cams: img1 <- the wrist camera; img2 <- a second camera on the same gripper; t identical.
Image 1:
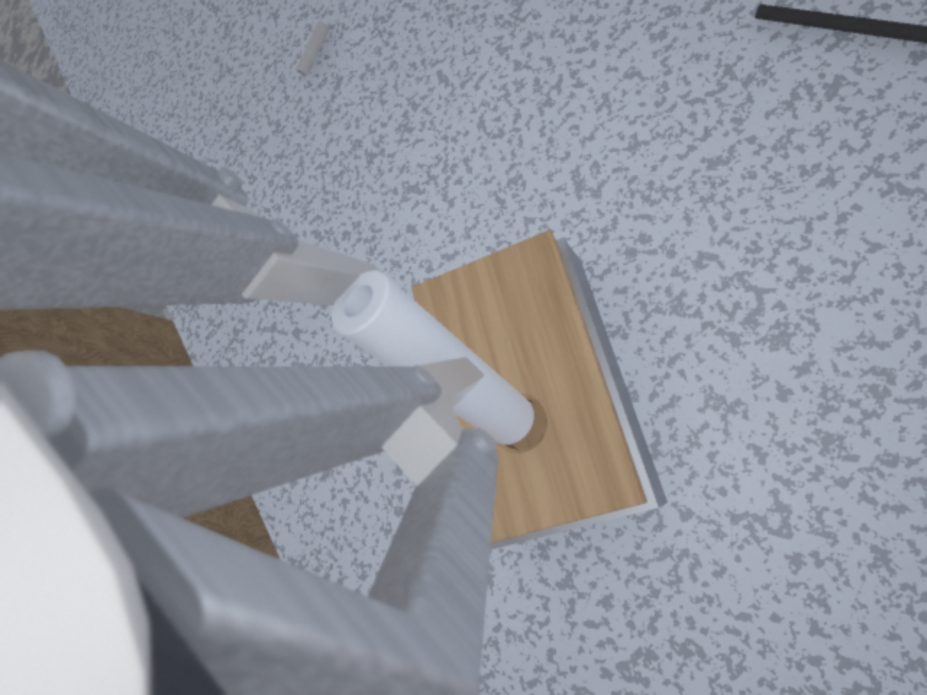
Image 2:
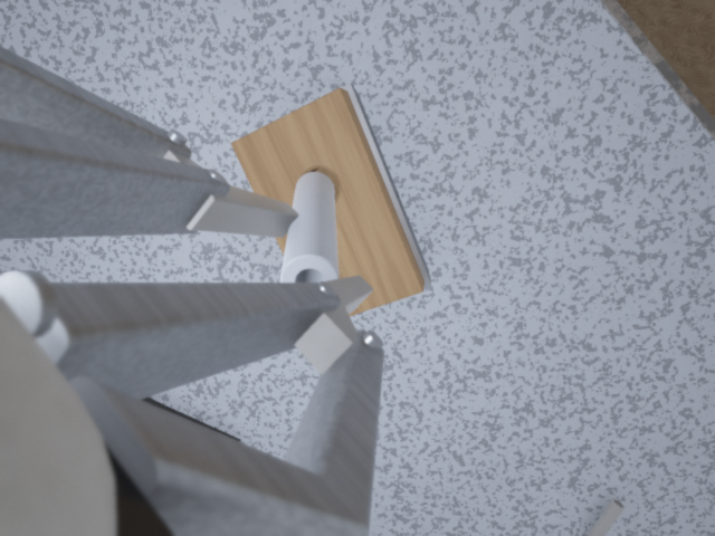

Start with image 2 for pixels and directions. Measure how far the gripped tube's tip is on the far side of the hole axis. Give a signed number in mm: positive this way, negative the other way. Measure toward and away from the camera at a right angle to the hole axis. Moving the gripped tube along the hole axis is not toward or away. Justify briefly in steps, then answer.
Image 2: tip at [315, 190], hole at [319, 187]
Image 1: tip at [510, 419], hole at [517, 422]
Let g be the gap along the axis, d the offset away from image 2's camera, and s the offset downward in image 2
s ≈ 0.3 mm
In image 2 it looks 2.4 mm out along the axis: 0.29 g + 0.96 d = 2.4
In image 1 it looks 2.7 mm out along the axis: 0.28 g - 0.8 d + 0.53 s = 2.7
Solving: g = 8.7 mm, d = -0.1 mm
Answer: -0.1
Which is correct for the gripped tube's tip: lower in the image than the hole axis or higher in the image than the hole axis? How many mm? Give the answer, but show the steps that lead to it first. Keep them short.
Tip at [315, 190], hole at [319, 187]
Gap along the axis ≈ 8.7 mm
Pushed straight in, it lands at [320, 188]
Its miss has a component of 0.7 px toward the bottom of the picture
Scale that way ≈ 2.24 px/mm
Offset = 0.7 / 2.24 = 0.3 mm
Answer: 0.3 mm lower
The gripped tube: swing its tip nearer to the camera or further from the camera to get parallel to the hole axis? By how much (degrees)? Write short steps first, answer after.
Tip at [315, 190]
50 mm back along its center line: [312, 243]
If it were straight, that would be at [271, 207]
The difference has a component of 19.9 px nearer to the camera
At about 2.83 px/mm, that's 19.9 / 2.83 = 7.0 mm
Its tail end leans asin(7.0 / 50) = 8° that way, so its tip points further from the camera
Answer: 8 deg nearer
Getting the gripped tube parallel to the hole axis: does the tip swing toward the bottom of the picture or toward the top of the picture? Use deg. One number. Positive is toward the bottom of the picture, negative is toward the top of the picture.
+18
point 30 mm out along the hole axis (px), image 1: [489, 412]
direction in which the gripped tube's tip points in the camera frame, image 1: [0.53, 0.46, 0.71]
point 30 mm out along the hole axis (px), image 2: [299, 195]
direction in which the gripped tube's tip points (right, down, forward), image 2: [-0.07, -0.51, 0.86]
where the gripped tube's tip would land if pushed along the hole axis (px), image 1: [517, 422]
